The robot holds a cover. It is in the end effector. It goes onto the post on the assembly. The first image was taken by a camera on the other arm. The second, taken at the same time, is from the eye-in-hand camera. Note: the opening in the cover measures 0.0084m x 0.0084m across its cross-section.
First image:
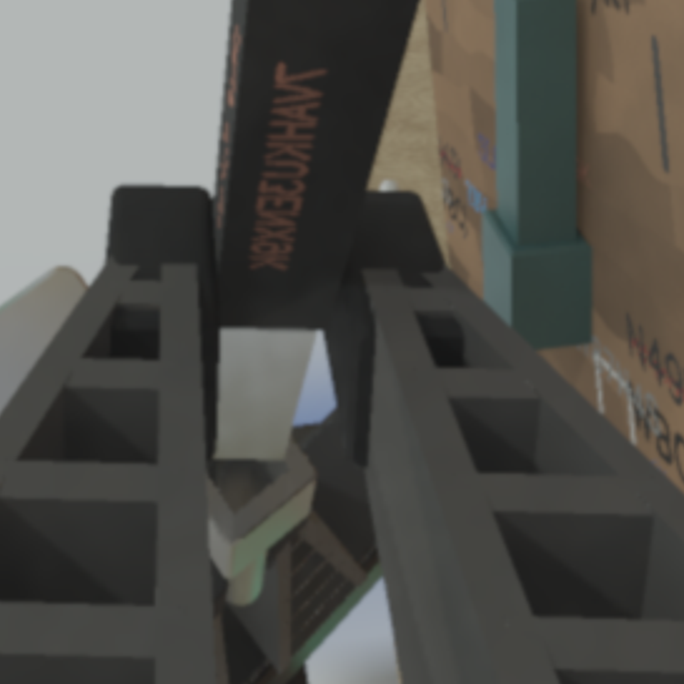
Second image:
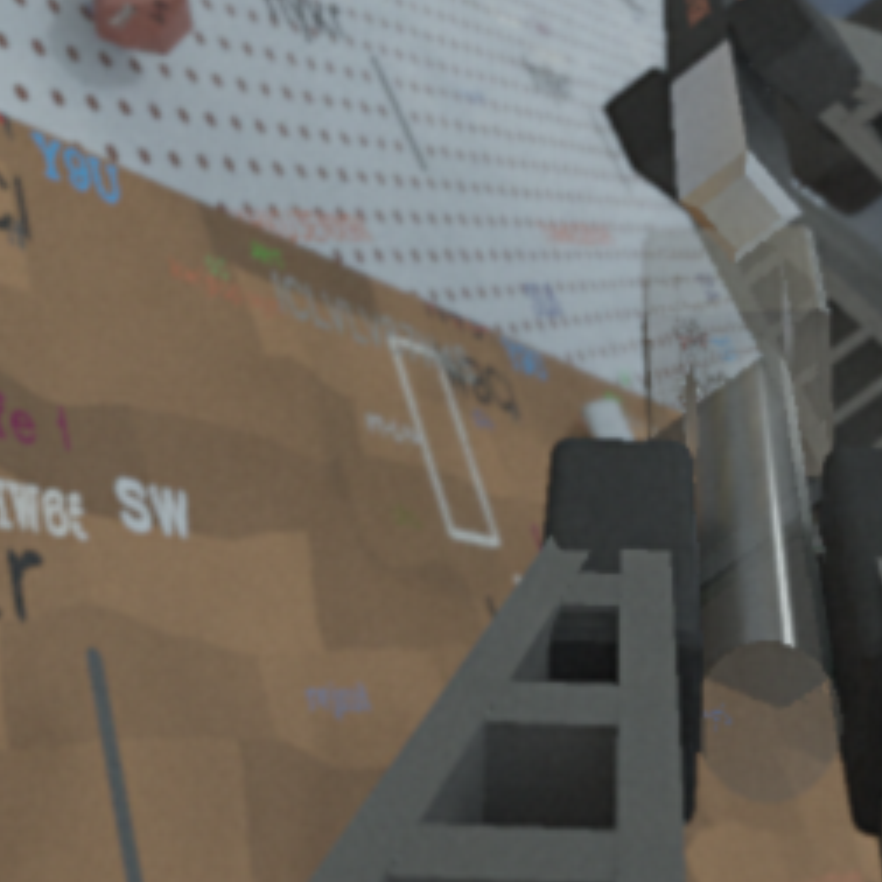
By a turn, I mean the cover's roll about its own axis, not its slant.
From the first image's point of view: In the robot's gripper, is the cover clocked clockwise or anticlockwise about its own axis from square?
Clockwise
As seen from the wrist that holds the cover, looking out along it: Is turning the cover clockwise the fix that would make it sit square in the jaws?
Yes
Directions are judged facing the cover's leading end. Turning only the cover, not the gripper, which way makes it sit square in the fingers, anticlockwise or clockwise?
Anticlockwise
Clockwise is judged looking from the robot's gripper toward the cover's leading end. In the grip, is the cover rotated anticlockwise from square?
Yes
